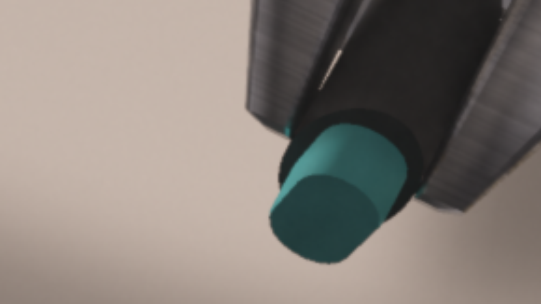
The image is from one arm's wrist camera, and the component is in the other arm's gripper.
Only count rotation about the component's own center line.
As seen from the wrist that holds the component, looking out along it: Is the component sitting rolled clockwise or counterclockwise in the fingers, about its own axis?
Counterclockwise
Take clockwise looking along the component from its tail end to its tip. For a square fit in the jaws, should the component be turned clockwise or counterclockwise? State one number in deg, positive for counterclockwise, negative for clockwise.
-13.1
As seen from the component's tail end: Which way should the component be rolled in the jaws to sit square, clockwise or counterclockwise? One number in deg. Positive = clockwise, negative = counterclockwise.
13.1
